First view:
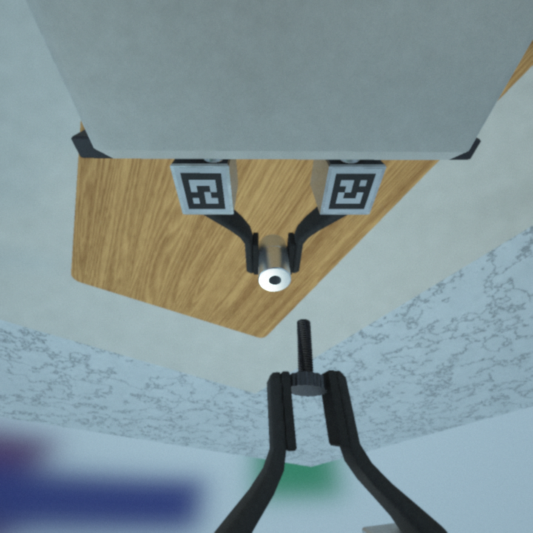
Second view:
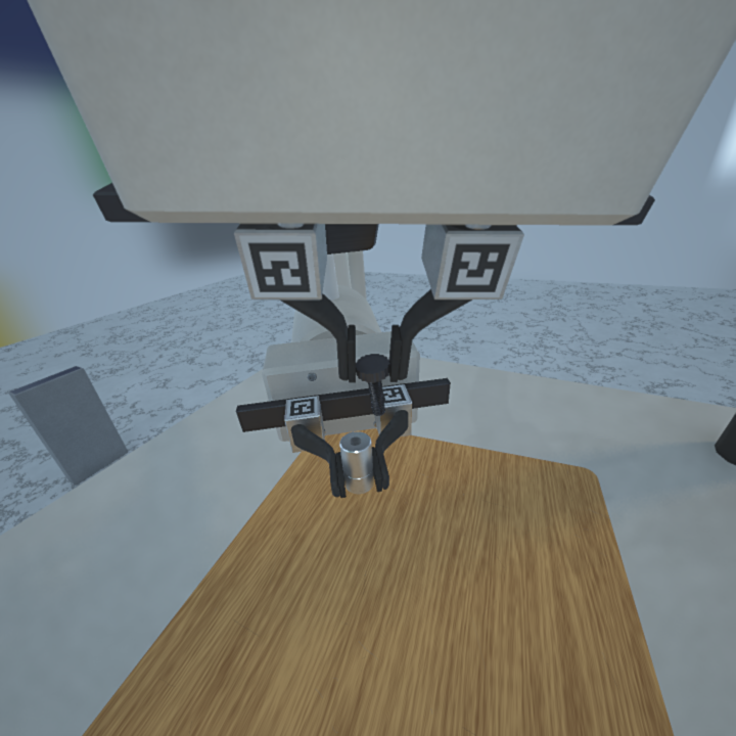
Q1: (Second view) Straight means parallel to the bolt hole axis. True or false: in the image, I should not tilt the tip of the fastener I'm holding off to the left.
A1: False
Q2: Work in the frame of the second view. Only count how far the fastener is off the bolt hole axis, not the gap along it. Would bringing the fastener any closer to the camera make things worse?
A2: Yes
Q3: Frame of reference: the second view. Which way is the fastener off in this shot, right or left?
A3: It's off to the right.
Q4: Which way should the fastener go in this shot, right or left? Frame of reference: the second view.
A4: It should go left.
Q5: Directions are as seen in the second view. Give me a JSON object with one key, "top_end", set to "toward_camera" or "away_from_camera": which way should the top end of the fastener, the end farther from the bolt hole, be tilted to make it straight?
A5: {"top_end": "away_from_camera"}
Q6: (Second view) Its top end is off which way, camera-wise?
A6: Toward the camera.
